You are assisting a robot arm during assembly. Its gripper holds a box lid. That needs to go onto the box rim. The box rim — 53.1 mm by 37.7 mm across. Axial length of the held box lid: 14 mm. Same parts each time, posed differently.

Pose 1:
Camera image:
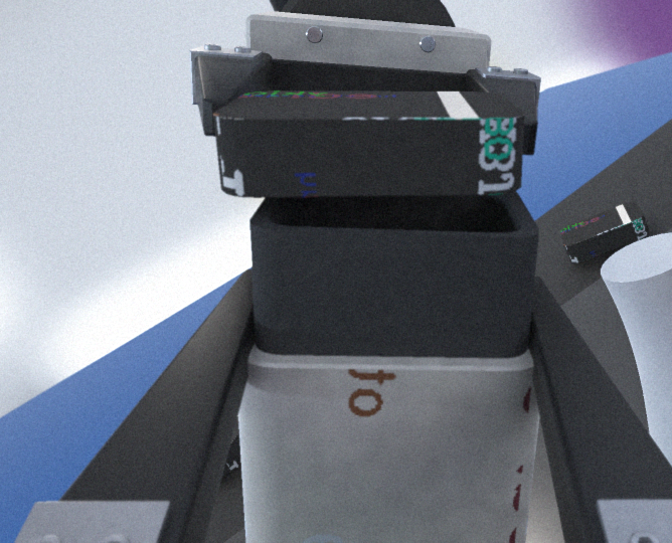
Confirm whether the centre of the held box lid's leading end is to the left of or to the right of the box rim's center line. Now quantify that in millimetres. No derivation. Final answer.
4.6 mm left
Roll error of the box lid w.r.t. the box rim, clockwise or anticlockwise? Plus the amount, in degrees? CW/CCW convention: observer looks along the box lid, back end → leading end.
1° anticlockwise
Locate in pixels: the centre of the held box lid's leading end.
(375, 171)
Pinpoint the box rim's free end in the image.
(397, 204)

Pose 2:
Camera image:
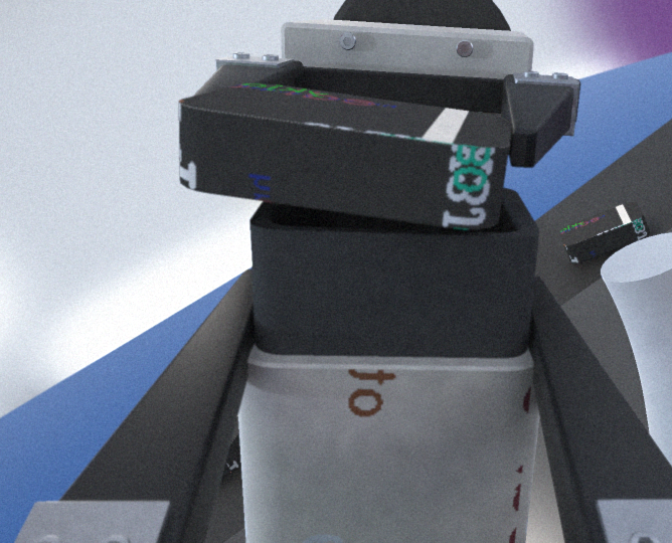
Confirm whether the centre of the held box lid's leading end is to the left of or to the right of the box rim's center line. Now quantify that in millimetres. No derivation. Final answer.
8.3 mm left
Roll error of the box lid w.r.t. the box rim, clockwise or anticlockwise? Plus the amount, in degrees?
9° clockwise
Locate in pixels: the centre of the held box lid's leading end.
(356, 183)
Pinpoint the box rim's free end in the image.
(397, 204)

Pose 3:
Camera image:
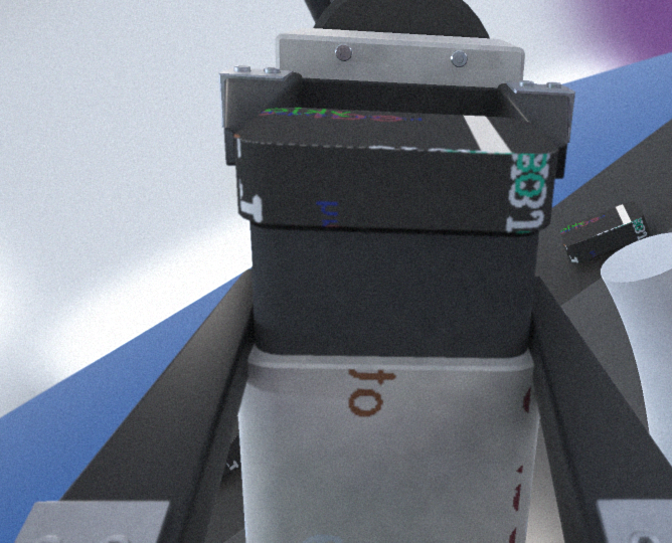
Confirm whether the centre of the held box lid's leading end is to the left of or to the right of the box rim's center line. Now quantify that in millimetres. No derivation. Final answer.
0.0 mm
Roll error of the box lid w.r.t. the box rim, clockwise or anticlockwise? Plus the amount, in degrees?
0°
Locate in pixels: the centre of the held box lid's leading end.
(398, 198)
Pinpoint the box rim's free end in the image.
(397, 204)

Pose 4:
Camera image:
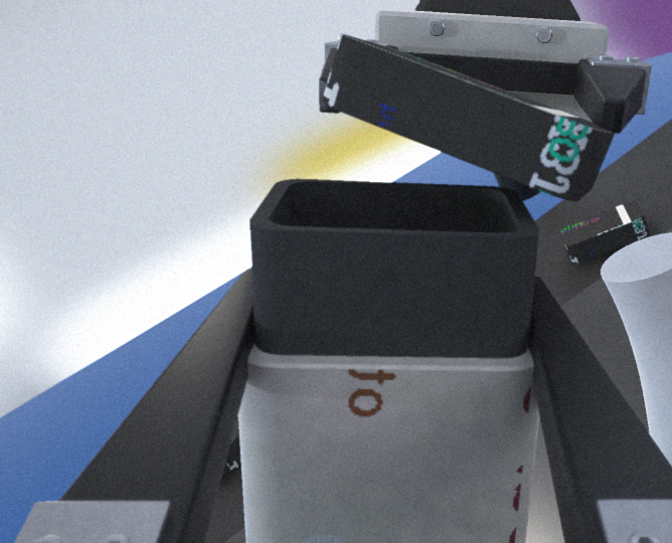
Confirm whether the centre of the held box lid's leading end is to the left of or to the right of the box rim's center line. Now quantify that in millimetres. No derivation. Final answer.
13.5 mm right
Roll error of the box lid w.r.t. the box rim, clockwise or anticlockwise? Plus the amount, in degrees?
22° clockwise
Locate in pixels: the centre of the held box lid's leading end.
(464, 147)
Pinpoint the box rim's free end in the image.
(397, 204)

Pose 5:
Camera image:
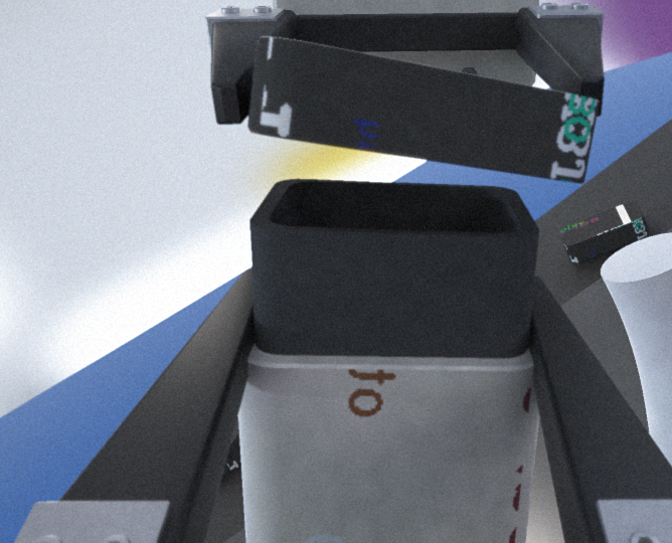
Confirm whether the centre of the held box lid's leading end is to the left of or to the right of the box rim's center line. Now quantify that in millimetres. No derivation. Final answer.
1.9 mm right
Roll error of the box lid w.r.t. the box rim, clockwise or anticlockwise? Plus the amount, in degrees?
12° anticlockwise
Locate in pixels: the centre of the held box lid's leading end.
(409, 154)
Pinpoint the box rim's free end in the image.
(397, 204)

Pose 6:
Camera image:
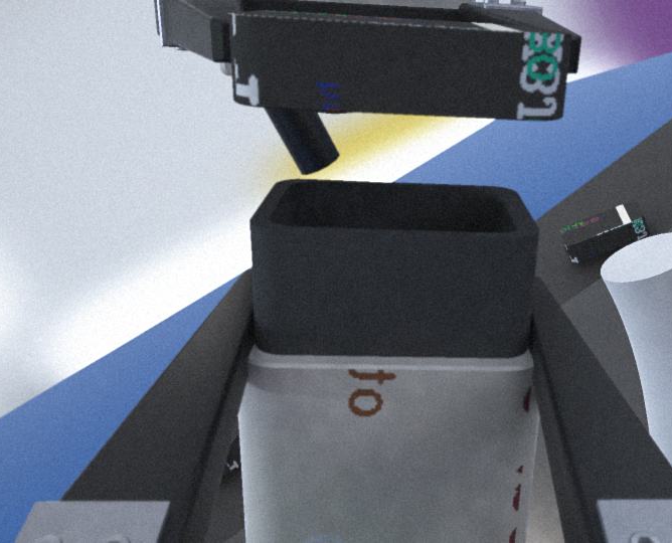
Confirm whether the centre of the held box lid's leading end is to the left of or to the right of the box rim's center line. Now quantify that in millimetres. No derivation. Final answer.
0.2 mm right
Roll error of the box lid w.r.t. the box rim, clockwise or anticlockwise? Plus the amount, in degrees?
0°
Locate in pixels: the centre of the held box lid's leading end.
(401, 98)
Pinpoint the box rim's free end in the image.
(397, 204)

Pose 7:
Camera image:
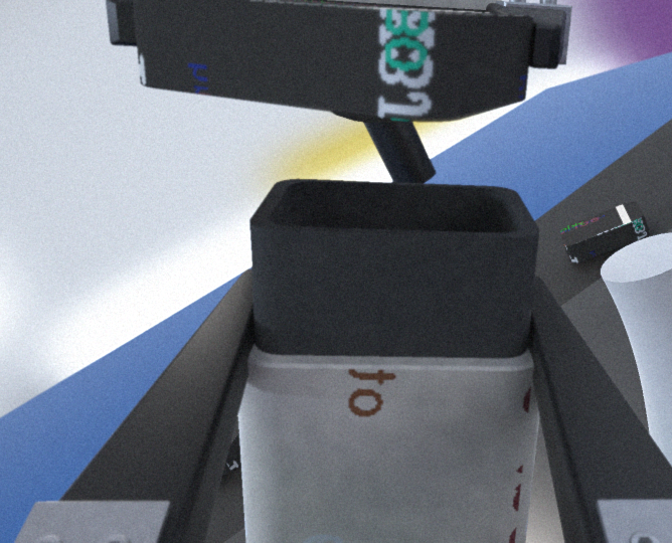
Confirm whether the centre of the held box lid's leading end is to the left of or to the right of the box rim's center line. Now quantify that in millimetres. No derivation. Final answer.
10.6 mm left
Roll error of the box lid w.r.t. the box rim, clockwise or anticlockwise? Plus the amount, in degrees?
28° clockwise
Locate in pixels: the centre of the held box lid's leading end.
(341, 91)
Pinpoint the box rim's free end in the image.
(397, 204)
